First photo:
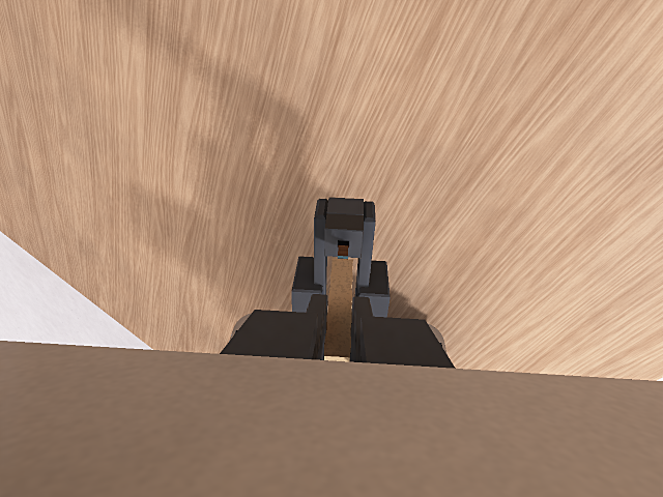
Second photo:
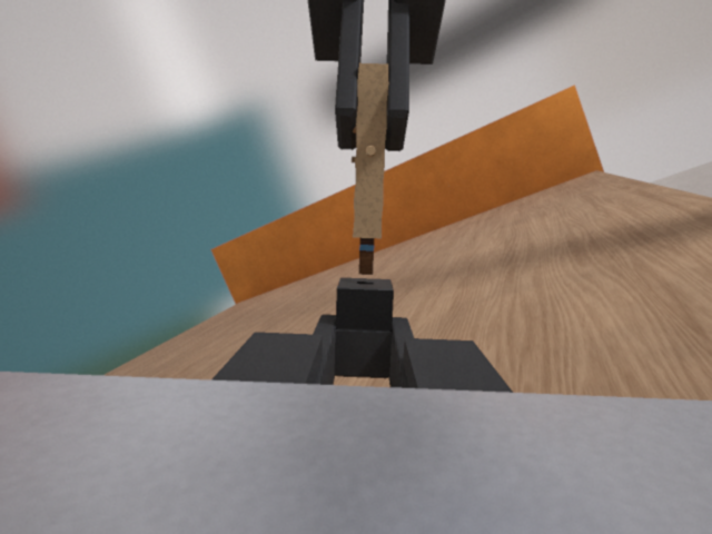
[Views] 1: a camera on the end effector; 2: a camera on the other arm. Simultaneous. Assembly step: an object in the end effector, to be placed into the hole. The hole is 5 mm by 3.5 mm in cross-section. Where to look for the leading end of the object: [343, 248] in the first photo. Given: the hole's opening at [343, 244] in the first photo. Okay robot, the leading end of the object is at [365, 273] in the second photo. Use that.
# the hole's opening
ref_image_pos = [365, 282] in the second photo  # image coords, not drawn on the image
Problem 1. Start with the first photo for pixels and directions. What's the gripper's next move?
It's lined up and straight, so guide it straight in.

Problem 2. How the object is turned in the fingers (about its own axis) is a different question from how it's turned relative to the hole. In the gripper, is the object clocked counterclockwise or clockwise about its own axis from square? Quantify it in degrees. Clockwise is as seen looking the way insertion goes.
Can't tell exactly from this view: probably between 25° clockwise and 6° counterclockwise. A closer look or another angle would help.

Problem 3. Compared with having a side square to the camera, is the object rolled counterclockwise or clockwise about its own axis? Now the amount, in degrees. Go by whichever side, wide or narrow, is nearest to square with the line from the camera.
Can't tell exactly from this view: somewhere between 18° clockwise and 13° counterclockwise. A closer look or another angle would help.
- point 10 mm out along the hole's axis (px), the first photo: [342, 258]
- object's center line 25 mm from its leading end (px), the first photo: [341, 286]
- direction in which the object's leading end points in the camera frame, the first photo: [0.05, -0.61, 0.79]
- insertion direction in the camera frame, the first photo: [0.05, -0.61, 0.79]
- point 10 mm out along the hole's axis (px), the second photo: [366, 251]
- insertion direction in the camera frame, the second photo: [-0.04, 0.99, 0.17]
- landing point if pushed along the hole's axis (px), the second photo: [365, 282]
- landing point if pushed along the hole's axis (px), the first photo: [343, 244]
